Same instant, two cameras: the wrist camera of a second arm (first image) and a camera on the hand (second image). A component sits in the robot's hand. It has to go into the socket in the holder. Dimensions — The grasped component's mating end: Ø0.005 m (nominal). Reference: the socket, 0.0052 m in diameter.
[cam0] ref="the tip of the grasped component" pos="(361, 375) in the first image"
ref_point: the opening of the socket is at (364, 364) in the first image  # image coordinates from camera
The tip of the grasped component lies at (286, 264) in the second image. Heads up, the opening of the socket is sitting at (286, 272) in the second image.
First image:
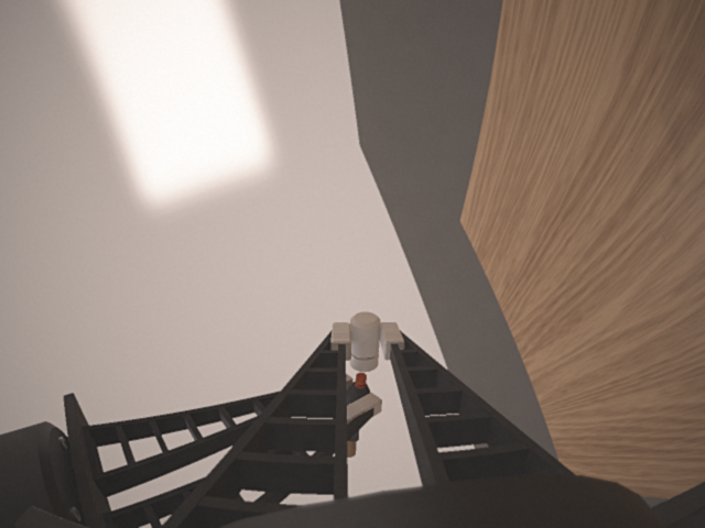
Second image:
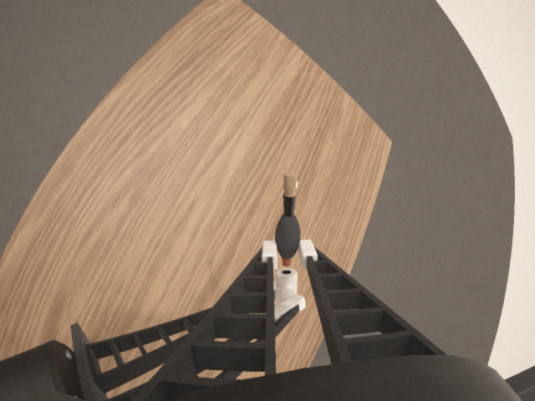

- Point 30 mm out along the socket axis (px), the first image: (362, 412)
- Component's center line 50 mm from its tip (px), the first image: (349, 450)
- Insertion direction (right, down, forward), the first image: [0.00, -0.93, -0.36]
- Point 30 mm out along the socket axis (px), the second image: (286, 222)
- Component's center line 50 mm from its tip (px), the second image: (290, 178)
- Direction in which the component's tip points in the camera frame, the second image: [-0.01, 0.96, 0.29]
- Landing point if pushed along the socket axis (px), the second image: (286, 273)
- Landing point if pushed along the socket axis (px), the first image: (361, 365)
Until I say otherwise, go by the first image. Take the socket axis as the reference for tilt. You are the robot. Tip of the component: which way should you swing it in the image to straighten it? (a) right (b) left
b
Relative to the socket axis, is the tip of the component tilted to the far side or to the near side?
Far side
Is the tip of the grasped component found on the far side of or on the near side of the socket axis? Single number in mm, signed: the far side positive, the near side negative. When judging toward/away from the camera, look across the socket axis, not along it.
-1
